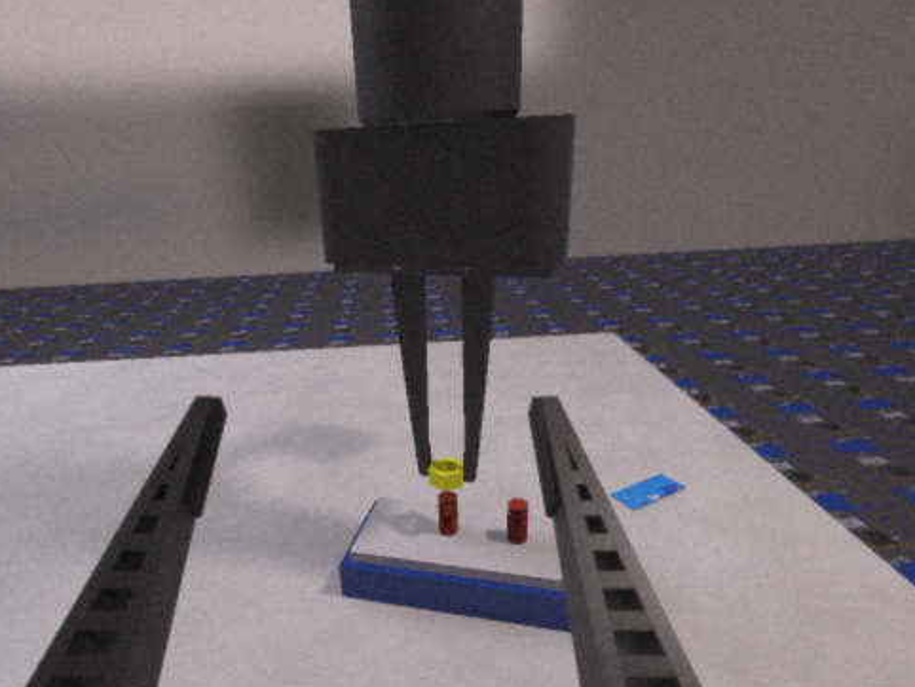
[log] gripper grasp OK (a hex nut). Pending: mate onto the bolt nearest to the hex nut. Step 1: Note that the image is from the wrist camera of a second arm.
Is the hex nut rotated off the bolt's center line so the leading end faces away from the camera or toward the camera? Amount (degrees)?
0 deg
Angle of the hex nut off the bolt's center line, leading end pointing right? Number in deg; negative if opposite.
0
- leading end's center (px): (447, 481)
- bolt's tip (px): (447, 495)
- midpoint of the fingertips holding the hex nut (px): (447, 477)
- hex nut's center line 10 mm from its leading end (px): (447, 466)
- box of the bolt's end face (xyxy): [437, 490, 457, 501]
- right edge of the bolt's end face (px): (457, 495)
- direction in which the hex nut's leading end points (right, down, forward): [0.05, 0.92, 0.39]
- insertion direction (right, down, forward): [0.05, 0.92, 0.39]
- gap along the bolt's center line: 10 mm
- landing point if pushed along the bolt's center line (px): (447, 495)
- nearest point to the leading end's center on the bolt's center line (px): (447, 481)
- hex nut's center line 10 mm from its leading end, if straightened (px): (447, 466)
